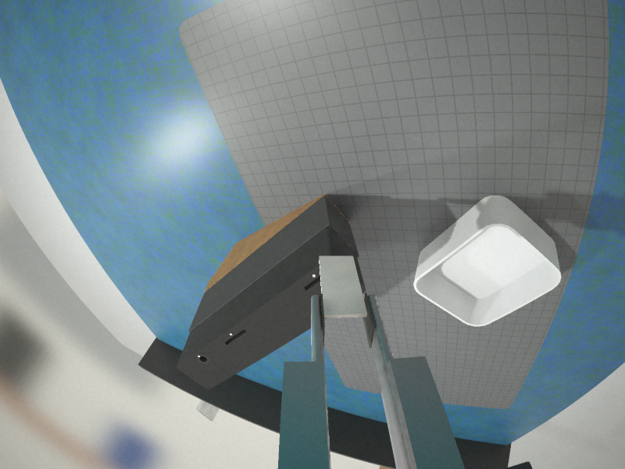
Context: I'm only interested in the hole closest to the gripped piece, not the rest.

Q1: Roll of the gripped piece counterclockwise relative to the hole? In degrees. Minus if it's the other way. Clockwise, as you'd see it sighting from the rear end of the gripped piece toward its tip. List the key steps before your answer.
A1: Across its tip, its midline runs from (318, 257) to (352, 257)
Matched to the hole, that would run from (322, 266) to (349, 247)
So it's rolled about 41° clockwise
Answer: -41

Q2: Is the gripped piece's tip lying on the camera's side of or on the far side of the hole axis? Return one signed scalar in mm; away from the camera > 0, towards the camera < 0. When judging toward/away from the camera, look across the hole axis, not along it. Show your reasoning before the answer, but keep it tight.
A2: Tip at (335, 257), hole at (318, 280)
Gap along the axis ≈ 1.1 mm
Pushed straight in, it lands at (335, 256)
Its miss has a component of 21.7 px towards the camera
Scale that way ≈ 1.3 px/mm
Offset = 21.7 / 1.3 = 16.7 mm
Answer: -16.7

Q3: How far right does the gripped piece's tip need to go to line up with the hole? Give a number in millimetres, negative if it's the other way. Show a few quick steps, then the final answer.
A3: Tip at (335, 257), hole at (318, 280)
Gap along the axis ≈ 1.1 mm
Pushed straight in, it lands at (335, 256)
Its miss has a component of 19.8 px right
Scale that way ≈ 1.52 px/mm
Offset = 19.8 / 1.52 = 13.0 mm
Answer: -13.0

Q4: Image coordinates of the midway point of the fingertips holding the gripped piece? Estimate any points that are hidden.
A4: (342, 305)

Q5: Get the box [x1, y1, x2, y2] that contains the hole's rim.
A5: [304, 269, 333, 290]

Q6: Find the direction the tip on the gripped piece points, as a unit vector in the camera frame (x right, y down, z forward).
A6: [-0.02, -0.43, 0.90]

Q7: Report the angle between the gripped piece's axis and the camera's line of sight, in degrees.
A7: 30°

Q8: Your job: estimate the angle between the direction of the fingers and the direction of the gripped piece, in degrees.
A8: 0°

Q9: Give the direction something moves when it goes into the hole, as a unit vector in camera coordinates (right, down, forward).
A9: [-0.02, -0.43, 0.90]

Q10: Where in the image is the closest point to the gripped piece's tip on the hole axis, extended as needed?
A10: (318, 280)

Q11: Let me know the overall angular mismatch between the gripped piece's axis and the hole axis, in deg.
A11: 0°
